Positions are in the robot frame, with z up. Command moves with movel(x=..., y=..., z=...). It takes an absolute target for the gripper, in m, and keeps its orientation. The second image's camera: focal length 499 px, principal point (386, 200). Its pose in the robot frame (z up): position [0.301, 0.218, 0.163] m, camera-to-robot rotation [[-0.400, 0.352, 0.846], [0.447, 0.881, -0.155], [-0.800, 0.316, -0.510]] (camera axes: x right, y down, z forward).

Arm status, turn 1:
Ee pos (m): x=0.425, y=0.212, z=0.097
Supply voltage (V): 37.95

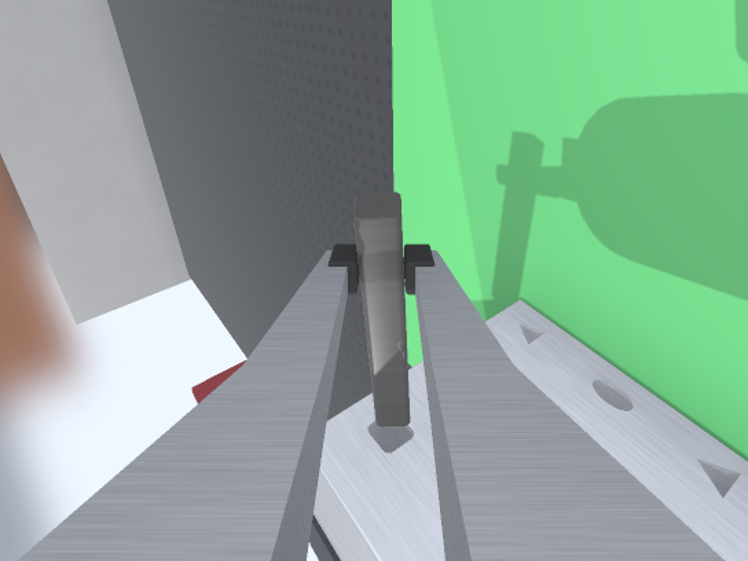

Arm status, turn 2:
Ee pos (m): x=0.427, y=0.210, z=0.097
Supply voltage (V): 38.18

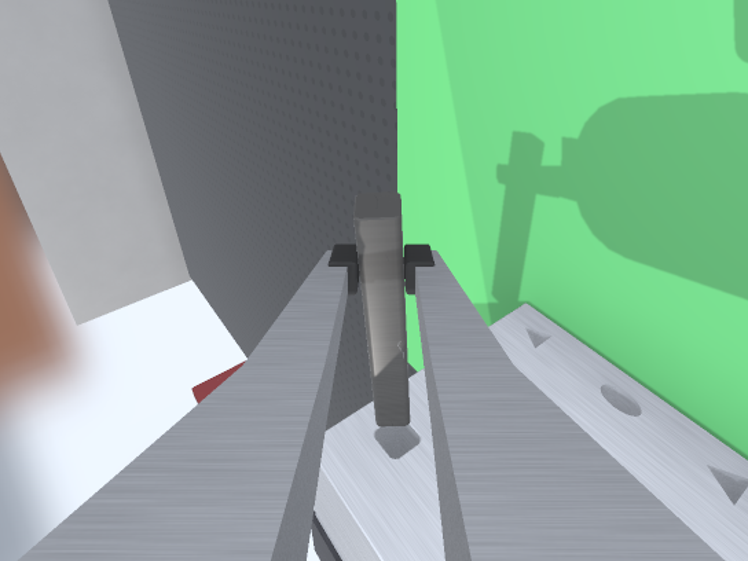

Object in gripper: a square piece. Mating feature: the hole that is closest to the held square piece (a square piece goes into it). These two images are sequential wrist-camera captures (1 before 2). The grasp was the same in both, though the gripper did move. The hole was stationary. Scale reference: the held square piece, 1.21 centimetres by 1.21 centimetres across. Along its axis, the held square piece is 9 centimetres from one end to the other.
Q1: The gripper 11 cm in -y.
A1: movel(x=0.427, y=0.100, z=0.097)

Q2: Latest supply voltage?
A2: 38.18 V
